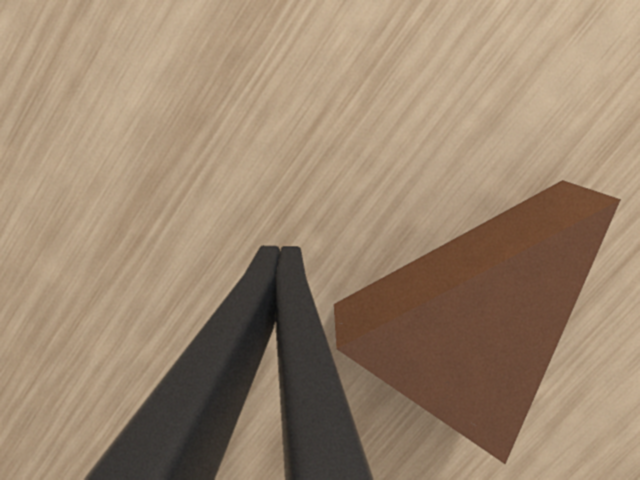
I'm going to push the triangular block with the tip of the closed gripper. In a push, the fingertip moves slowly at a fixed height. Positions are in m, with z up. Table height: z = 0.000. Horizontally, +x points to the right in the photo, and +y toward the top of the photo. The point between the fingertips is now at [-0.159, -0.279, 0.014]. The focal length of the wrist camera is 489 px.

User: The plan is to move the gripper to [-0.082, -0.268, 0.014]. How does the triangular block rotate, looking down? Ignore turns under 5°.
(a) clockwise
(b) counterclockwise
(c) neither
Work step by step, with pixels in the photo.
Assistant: The push goes from [280, 272] to [562, 235].
In the photo, it goes mostly right.
The center of mass is at [467, 320].
The push's line passes above the center of mass.
Pushing right, above the center of mass, turns it clockwise.
Answer: a
